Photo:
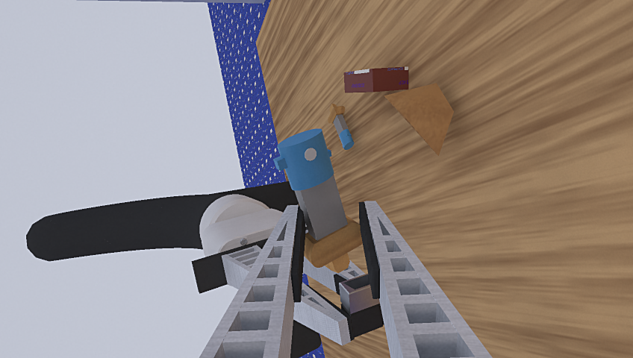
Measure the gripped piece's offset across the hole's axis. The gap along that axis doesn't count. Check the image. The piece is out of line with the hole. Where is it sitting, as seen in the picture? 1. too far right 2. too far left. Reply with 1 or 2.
2
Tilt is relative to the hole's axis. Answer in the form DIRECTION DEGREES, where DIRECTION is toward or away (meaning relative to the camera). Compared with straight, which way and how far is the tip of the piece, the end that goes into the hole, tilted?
away 6
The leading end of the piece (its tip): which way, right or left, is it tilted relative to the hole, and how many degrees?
Right, 10°
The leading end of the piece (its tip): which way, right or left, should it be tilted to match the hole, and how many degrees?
Left, 10°
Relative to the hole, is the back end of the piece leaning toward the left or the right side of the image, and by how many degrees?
Toward the left side, 10 degrees
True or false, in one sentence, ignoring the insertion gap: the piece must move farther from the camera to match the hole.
True, it must move farther from the camera.
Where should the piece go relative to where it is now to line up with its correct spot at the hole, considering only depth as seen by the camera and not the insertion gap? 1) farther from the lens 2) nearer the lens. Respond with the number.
1
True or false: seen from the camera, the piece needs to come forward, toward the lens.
False
